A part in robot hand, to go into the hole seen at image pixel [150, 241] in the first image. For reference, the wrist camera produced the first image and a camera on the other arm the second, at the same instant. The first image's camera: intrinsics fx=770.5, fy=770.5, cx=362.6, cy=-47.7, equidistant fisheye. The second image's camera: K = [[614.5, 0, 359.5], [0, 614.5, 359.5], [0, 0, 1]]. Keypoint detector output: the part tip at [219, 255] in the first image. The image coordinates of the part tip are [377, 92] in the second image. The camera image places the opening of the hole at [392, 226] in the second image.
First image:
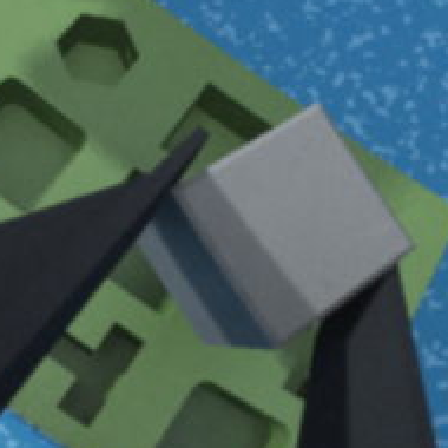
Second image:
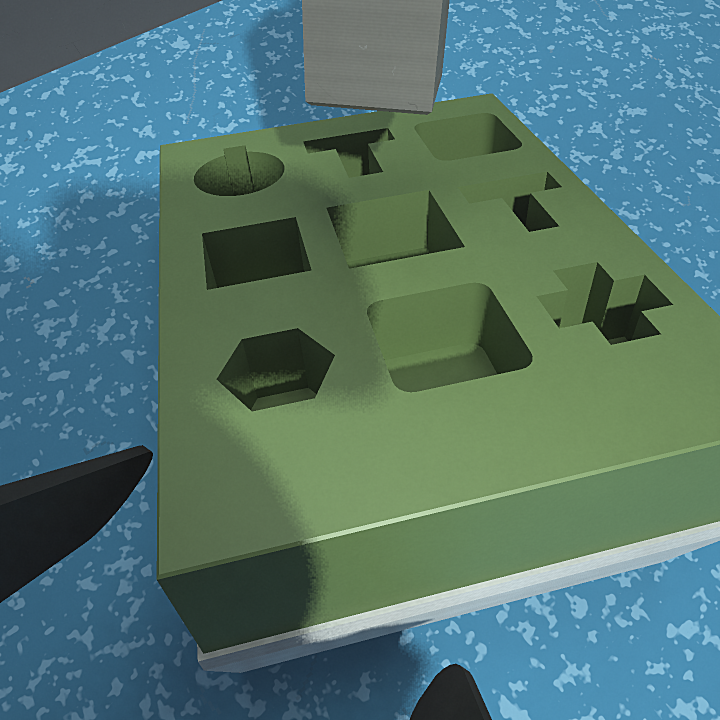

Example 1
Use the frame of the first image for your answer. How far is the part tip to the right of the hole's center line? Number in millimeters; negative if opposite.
11.6
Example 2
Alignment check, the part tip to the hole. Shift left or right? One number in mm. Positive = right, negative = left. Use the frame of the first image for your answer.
-11.6
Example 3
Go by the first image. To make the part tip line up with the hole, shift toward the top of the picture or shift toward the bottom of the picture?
up
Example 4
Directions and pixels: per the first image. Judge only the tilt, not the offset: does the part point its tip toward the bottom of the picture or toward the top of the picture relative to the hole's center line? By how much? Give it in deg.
6 degrees up
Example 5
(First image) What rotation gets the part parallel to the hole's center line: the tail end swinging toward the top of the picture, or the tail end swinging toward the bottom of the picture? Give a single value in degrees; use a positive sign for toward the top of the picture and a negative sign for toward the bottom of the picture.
6
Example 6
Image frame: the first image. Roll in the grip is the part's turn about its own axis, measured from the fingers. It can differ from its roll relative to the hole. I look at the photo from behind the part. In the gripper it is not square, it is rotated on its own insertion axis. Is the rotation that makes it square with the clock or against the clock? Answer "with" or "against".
against
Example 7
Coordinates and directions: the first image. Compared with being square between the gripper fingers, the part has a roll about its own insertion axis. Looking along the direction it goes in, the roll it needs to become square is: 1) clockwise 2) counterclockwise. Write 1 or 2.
2
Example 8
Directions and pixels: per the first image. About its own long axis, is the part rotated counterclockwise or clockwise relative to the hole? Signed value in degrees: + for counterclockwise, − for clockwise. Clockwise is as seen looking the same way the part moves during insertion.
-23
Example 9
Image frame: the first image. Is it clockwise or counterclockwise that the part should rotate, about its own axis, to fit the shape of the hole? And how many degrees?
23 degrees counterclockwise
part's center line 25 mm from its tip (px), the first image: [250, 242]
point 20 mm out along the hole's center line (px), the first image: [162, 221]
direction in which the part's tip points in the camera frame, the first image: [-0.38, 0.45, 0.81]
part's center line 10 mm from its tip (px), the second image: [379, 43]
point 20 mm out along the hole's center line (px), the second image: [389, 146]
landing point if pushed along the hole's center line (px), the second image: [381, 197]
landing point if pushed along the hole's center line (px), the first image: [195, 277]
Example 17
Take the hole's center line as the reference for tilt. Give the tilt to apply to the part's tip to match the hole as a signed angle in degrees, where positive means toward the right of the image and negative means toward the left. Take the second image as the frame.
+5°
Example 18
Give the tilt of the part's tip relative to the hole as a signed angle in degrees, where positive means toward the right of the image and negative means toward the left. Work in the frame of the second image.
-5°
